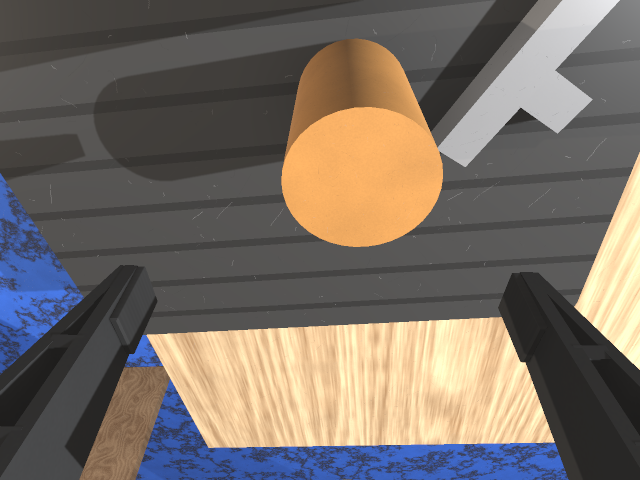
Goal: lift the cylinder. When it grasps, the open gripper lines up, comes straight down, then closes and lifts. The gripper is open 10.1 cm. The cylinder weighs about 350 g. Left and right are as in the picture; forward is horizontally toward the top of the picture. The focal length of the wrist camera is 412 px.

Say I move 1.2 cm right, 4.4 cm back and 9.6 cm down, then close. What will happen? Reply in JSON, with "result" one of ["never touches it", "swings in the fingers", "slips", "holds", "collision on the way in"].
{"result": "slips"}

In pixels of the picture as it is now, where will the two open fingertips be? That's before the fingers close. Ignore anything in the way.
(255, 214) and (444, 217)

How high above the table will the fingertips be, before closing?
7.7 cm
